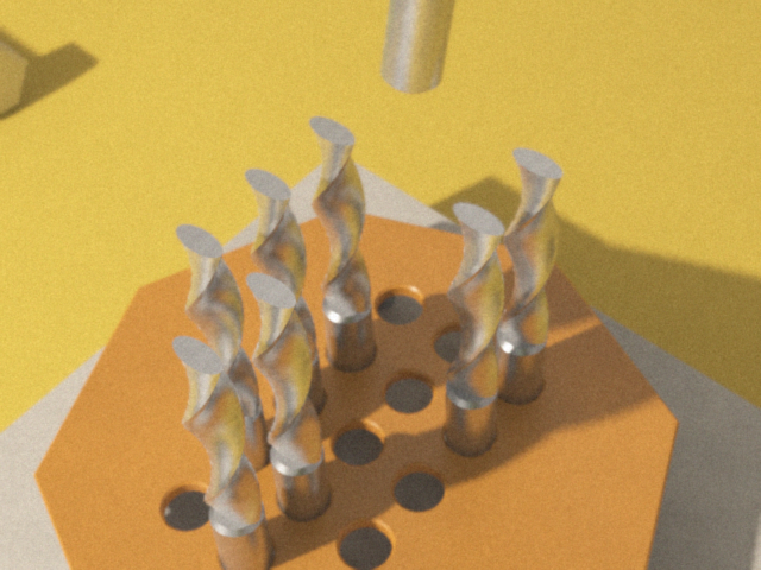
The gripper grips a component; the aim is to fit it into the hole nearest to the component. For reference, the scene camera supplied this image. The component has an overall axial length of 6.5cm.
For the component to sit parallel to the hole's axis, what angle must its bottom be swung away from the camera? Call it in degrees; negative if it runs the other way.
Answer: 6

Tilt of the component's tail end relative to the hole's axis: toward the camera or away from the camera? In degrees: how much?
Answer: Away, 6°

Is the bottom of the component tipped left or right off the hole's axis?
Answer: Left

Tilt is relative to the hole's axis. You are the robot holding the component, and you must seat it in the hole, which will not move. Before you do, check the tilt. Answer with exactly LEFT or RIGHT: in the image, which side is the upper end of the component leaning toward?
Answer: RIGHT

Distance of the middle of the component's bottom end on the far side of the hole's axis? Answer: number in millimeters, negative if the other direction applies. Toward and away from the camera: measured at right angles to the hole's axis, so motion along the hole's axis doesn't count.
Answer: 3.7

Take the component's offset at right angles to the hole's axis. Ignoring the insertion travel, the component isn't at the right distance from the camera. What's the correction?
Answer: Bring it closer to the camera.
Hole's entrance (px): [409, 391]
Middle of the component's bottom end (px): [410, 78]
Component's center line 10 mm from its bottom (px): [421, 7]
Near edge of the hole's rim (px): [409, 412]
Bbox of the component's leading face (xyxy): [385, 63, 435, 93]
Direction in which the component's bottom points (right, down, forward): [-0.11, 0.69, 0.72]
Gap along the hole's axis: 61.5 mm
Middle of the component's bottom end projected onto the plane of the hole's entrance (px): [416, 371]
